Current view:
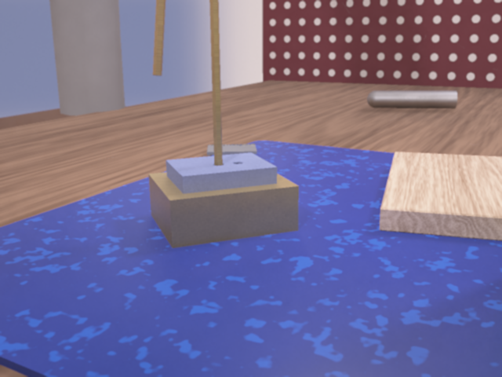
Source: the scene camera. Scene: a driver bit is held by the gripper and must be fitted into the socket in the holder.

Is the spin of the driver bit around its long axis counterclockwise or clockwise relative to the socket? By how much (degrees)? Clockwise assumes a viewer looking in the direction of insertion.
Can't tell exactly from this view: probably between 24 degrees clockwise and 26 degrees counterclockwise. I'd look again from closer, or from another side.
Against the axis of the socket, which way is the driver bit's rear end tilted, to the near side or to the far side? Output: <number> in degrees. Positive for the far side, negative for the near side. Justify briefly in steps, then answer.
If it were straight, the driver bit would be seen about 86° from end-on
It's seen about 87° from end-on
Its rear end leans 87 - 86 = 1° to the far side, so its tip points to the near side
Final answer: 1
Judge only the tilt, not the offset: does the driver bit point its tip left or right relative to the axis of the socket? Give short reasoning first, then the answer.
Tip at (157, 75)
20 mm back along its center line: (160, 19)
If it were straight, that would be at (154, 19)
The difference has a component of 5.7 px right
At about 2.76 px/mm, that's 5.7 / 2.76 = 2.1 mm
Its rear end leans asin(2.1 / 20) = 6° that way, so its tip points left
Final answer: Left
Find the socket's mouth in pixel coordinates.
(237, 162)
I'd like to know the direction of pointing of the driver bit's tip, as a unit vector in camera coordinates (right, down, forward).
[-0.09, 0.97, 0.23]
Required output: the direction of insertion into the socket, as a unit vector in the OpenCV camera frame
[0.01, 0.96, 0.27]
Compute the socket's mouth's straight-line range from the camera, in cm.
23.0 cm
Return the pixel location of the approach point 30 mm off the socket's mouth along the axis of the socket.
(236, 87)
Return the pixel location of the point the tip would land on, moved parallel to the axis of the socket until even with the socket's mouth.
(162, 168)
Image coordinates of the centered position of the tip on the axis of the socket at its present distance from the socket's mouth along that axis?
(236, 72)
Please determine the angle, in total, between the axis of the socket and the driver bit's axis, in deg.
6 degrees
